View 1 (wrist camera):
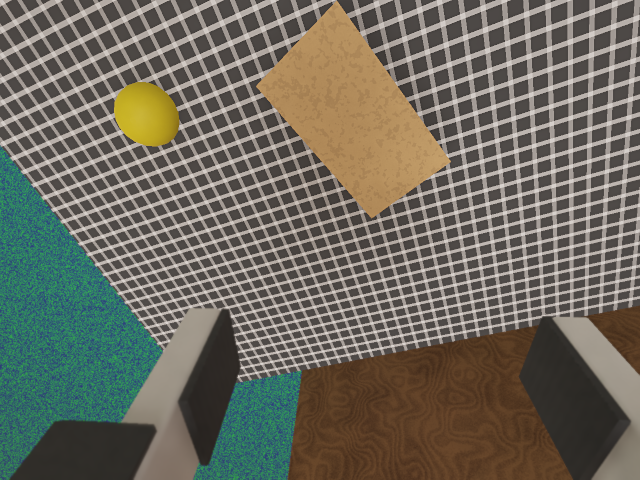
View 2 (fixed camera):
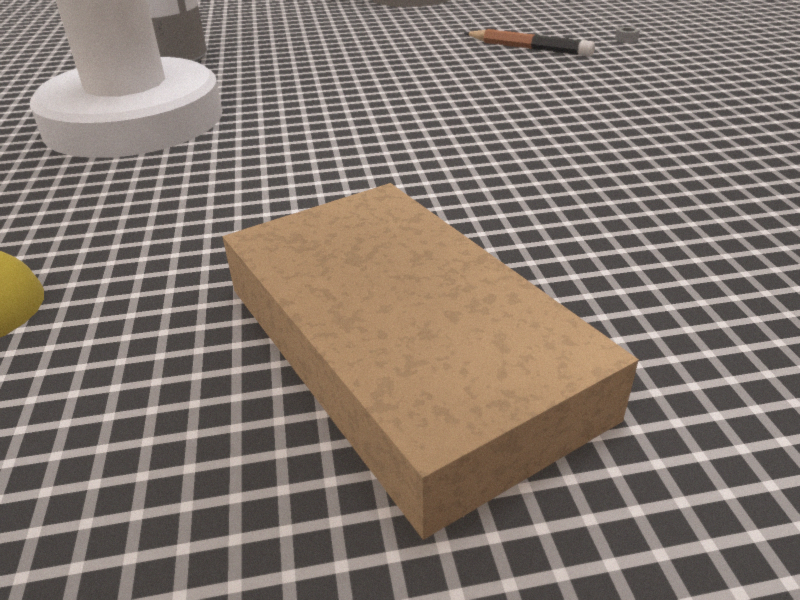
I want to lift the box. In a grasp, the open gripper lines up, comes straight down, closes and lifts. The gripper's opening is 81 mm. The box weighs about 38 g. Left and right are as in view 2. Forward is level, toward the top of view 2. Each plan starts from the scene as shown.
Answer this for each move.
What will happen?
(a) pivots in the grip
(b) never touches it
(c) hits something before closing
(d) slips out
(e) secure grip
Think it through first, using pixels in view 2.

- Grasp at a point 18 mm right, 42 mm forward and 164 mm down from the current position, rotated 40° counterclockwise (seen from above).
Open fingertips: (341, 356) and (556, 264)
Their height above the table: 6 mm
Way in: a finger hits the box at (351, 338).
Answer: c

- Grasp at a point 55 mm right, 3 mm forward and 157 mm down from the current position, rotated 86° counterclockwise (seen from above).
Open fingertips: (626, 510) and (606, 283)
Their height above the table: 13 mm
Way in: clear.
The fingers overlap it by 9 mm from their tips.
They meet a corner or a slope.
That's too steep for friction to hold.
Answer: d

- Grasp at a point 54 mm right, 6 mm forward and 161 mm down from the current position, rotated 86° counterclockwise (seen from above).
Open fingertips: (614, 513) and (598, 290)
Their height above the table: 9 mm
Way in: clear.
The fingers overlap it by 13 mm from their tips.
They meet a corner or a slope.
That's too steep for friction to hold.
Answer: d

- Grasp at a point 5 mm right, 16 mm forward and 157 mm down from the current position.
Open fingertips: (268, 338) and (568, 357)
Their height above the table: 13 mm
Way in: a finger hits the box at (571, 314).
Answer: c

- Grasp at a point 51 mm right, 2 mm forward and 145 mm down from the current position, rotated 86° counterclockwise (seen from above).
Open fingertips: (617, 478) and (599, 252)
Their height above the table: 25 mm
Way in: clear.
Between the pads: nothing. They close 4 mm short of it.
Answer: b
